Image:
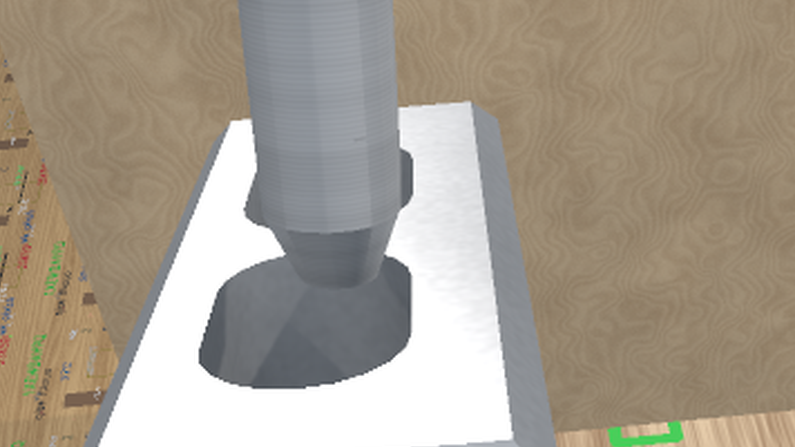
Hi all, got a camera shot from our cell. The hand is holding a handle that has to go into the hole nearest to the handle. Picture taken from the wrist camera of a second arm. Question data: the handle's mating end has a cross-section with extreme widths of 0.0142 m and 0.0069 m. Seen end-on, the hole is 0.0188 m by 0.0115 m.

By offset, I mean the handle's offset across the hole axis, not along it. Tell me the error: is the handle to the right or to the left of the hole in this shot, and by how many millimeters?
To the right, 2 millimeters
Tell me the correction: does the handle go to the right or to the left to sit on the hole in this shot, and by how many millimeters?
To the left, 2 millimeters
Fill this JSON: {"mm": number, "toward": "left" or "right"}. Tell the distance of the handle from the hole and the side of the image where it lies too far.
{"mm": 2, "toward": "right"}
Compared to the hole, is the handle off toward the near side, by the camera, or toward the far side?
Toward the near side, 1 mm.
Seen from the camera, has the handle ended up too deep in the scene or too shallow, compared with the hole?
Too shallow
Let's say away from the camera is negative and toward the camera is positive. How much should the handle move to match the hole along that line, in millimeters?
-1 mm
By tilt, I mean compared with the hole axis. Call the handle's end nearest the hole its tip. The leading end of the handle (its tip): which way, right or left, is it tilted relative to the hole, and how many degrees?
Left, 3°
